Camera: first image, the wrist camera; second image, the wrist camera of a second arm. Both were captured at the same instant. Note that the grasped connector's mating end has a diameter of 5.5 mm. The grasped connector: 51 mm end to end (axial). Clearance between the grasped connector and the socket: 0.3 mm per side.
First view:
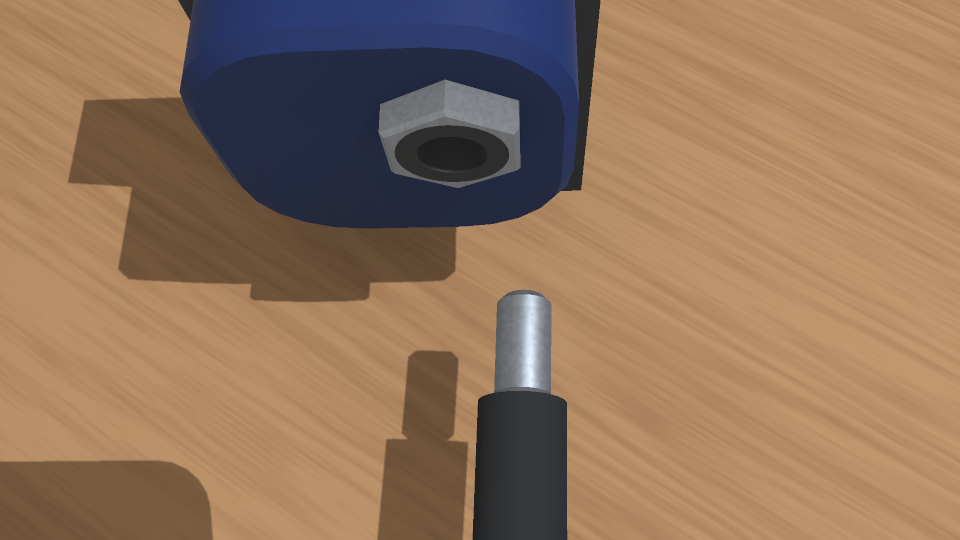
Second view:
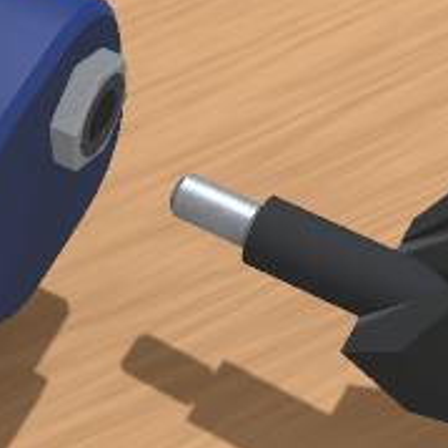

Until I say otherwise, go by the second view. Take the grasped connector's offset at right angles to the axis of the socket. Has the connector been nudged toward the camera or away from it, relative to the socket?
Away from it
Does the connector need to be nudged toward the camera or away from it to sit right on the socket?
Toward it
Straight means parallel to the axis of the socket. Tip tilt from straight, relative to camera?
2° away from the camera.
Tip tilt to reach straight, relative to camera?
2° toward the camera.
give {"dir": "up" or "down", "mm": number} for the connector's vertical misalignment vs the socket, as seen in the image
{"dir": "down", "mm": 4}
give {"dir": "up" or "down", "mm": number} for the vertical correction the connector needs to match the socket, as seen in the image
{"dir": "up", "mm": 4}
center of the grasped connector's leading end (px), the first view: (524, 296)
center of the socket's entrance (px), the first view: (452, 155)
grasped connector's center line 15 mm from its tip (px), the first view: (521, 444)
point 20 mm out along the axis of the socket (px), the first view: (447, 385)
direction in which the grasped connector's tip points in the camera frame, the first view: [0.04, -0.92, 0.39]
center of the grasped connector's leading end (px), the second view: (177, 191)
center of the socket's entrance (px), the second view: (102, 115)
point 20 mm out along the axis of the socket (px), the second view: (268, 188)
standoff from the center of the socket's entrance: 6 mm
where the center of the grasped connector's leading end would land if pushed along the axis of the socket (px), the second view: (131, 171)
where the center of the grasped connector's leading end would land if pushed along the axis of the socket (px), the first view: (523, 240)
